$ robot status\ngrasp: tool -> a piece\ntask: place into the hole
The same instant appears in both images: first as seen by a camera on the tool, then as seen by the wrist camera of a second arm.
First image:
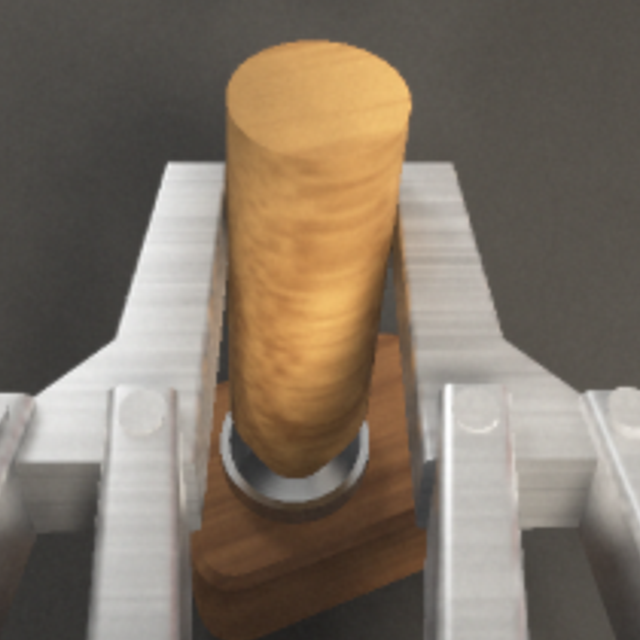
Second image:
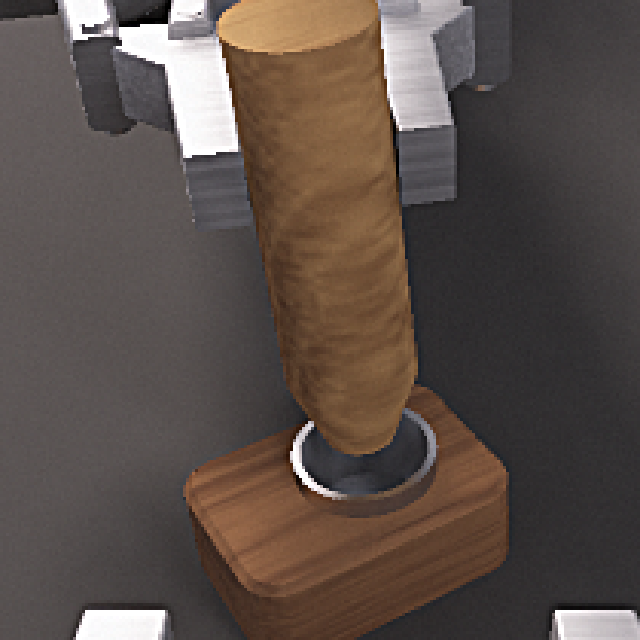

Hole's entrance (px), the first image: [295, 437]
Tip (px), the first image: [295, 443]
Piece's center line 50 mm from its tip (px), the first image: [309, 233]
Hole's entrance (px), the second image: [363, 449]
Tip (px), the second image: [361, 431]
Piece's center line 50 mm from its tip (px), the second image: [321, 171]
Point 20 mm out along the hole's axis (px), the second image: [353, 357]
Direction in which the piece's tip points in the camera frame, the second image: [0.10, 0.75, 0.65]
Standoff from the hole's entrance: 1.9 mm
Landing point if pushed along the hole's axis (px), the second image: [361, 439]
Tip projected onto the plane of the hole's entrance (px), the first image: [295, 450]
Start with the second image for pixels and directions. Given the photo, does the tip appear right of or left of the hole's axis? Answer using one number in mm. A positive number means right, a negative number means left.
-0.2
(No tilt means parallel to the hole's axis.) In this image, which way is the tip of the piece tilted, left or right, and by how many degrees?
Right, 1.8 degrees
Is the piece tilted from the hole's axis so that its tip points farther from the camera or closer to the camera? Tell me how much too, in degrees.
Closer, 1.4°
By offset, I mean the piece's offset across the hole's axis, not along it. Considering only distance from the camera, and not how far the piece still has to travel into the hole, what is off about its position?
It is too far from the camera
